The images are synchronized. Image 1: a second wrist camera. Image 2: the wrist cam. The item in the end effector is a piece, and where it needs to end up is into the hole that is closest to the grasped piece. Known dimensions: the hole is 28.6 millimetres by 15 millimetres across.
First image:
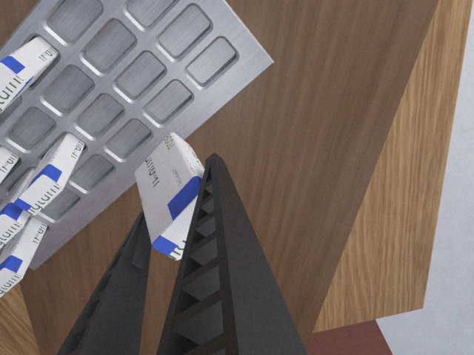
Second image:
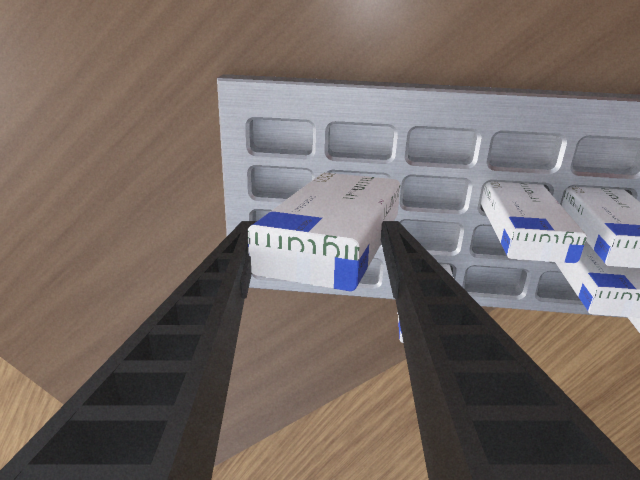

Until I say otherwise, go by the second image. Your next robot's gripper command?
Tilt the piece's rear end 13° right and 5° to the far side, pivoting on its tip. Move the piece 1.1 mm to the far side. Then slide it straight in.
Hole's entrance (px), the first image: (168, 104)
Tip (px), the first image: (163, 160)
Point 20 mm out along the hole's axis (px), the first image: (166, 118)
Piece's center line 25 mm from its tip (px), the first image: (173, 186)
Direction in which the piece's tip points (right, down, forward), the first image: [-0.34, -0.45, 0.83]
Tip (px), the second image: (358, 194)
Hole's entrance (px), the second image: (360, 143)
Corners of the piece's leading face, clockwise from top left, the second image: (320, 171), (400, 179), (397, 218), (319, 208)
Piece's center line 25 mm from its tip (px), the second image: (337, 218)
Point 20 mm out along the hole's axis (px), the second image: (359, 156)
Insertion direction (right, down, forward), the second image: [0.09, -0.45, 0.89]
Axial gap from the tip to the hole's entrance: 63.8 mm
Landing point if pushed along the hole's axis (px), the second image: (362, 140)
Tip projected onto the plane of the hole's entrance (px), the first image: (168, 106)
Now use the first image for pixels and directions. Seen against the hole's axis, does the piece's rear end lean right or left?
Right
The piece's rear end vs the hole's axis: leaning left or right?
Right
